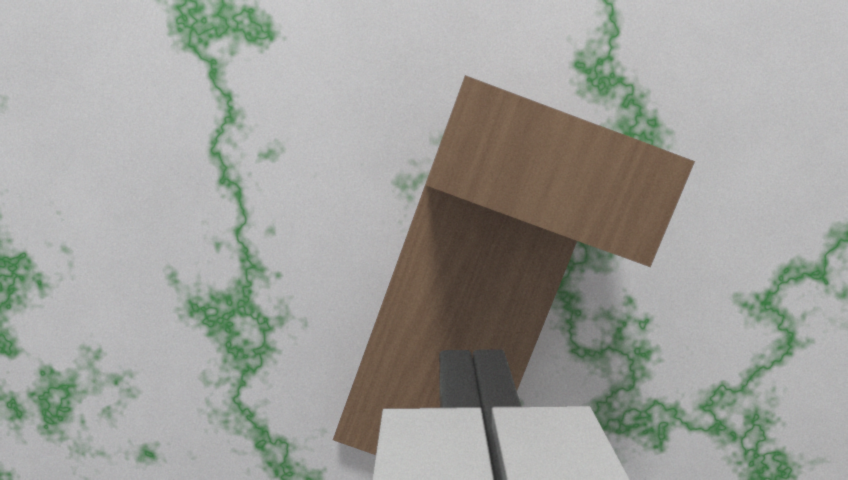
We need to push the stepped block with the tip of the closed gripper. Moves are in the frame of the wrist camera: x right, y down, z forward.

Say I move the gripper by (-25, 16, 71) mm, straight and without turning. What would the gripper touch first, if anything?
The stepped block

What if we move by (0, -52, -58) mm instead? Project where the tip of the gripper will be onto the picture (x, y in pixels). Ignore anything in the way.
(505, 129)

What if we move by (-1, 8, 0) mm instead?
(466, 416)

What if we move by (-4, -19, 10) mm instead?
(454, 301)

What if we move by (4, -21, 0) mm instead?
(485, 300)
